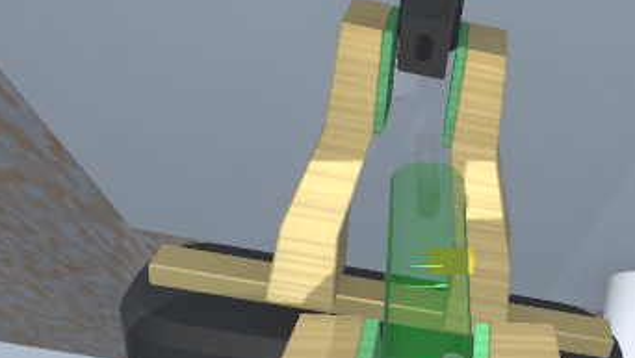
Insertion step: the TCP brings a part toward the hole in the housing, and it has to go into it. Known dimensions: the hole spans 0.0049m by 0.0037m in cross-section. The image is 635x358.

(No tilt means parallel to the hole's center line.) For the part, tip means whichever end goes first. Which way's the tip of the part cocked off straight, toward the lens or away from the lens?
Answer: Toward

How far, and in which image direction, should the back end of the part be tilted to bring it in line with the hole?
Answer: 6° to the left

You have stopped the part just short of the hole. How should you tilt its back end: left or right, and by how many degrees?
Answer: Left, 6°

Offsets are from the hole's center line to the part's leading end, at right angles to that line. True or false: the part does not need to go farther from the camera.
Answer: True

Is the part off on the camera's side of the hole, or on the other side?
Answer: the other side

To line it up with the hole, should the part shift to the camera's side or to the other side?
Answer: the camera's side

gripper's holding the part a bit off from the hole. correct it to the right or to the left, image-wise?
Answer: to the left

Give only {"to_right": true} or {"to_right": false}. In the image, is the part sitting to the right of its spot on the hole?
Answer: {"to_right": true}

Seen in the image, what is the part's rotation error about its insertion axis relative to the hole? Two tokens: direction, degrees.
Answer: anticlockwise 9

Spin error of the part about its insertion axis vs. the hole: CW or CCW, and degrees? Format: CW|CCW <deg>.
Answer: CCW 9

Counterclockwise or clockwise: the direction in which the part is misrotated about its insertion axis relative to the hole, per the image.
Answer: counterclockwise
